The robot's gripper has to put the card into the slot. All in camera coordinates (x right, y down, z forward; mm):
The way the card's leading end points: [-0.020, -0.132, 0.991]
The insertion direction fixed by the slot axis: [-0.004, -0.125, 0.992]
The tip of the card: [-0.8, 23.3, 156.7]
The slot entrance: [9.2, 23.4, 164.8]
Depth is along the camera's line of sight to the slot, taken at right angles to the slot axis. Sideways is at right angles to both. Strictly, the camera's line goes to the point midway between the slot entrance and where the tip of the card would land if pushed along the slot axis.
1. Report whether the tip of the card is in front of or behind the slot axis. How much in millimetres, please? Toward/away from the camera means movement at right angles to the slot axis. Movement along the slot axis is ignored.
2.2 mm in front
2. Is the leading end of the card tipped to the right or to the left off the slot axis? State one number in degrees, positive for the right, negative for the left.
-1
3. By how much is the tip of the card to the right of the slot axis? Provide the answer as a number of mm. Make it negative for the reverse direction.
-9.9
